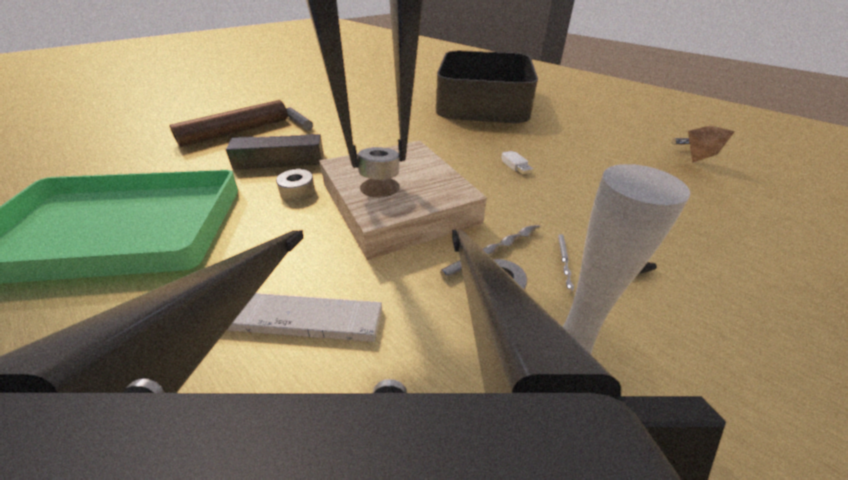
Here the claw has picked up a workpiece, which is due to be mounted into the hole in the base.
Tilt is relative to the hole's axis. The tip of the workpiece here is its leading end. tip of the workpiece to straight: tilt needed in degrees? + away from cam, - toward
+6°
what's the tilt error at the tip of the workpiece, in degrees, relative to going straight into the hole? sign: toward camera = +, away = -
+6°
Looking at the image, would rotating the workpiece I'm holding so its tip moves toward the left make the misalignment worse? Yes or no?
Yes
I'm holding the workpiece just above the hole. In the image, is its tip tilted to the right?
No
